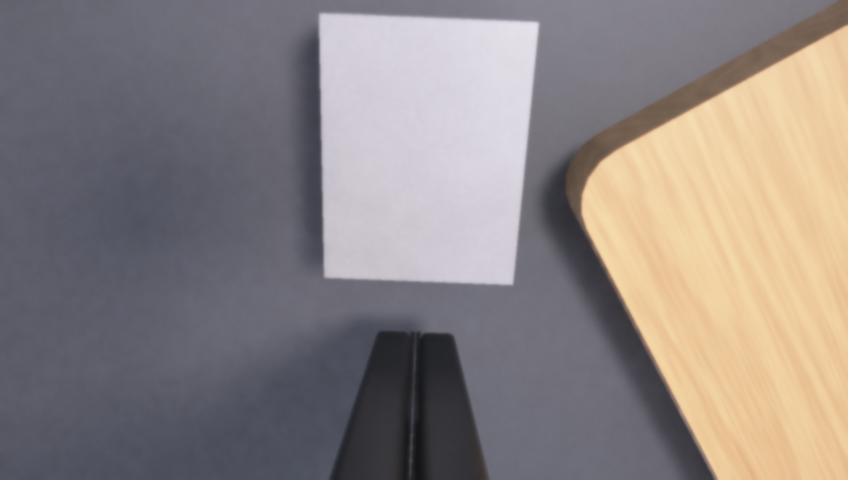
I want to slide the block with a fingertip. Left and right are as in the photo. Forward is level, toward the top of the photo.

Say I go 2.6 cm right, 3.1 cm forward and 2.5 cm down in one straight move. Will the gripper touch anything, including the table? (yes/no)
yes
